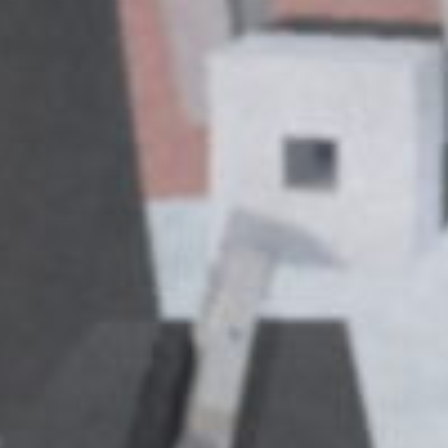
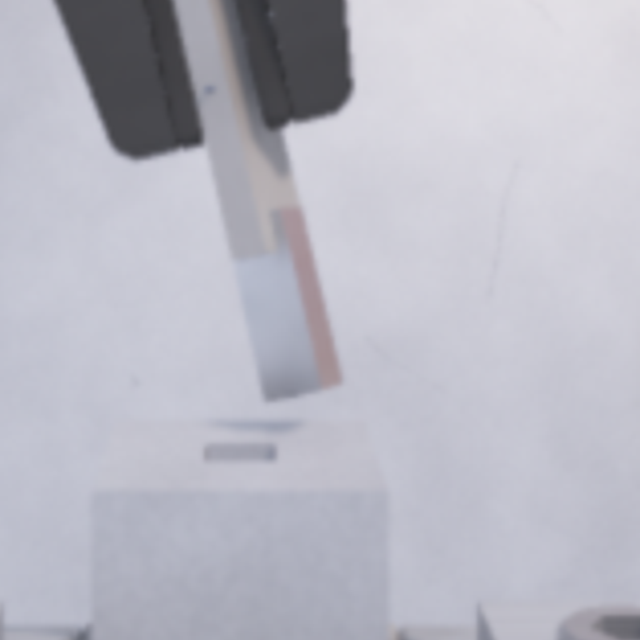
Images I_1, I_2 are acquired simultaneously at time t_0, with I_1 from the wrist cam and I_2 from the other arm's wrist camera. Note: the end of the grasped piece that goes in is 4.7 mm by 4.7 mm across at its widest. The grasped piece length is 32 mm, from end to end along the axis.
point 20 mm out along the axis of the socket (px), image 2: (240, 164)
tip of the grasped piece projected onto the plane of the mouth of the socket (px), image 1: (260, 225)
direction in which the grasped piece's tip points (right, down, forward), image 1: [0.02, -0.33, 0.94]
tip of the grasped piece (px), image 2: (304, 393)

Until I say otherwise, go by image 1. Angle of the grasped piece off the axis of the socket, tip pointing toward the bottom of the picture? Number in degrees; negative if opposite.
-11

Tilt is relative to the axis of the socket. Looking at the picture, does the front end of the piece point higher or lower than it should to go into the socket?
higher
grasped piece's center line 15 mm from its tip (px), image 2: (258, 194)
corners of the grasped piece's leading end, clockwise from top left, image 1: (233, 203), (283, 221), (265, 265), (216, 247)

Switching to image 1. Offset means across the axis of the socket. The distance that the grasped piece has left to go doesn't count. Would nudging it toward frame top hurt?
No

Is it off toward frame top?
No
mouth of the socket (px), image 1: (310, 164)
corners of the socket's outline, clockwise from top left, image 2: (205, 442), (275, 442), (277, 461), (203, 461)

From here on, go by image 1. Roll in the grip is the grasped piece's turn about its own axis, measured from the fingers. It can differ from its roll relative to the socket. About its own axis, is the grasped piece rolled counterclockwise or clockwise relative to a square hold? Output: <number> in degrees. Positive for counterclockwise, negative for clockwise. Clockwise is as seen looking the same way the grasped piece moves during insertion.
-23
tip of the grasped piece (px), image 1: (249, 234)

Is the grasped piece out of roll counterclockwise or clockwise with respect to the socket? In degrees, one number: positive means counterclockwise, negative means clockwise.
-23
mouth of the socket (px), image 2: (240, 452)
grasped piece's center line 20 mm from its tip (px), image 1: (218, 363)
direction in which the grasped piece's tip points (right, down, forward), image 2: [0.22, 0.96, -0.17]
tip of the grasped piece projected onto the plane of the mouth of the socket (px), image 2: (304, 431)
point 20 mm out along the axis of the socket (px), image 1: (228, 232)

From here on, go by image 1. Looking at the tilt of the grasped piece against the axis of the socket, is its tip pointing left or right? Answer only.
left

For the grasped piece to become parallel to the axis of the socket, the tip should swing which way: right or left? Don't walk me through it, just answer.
right
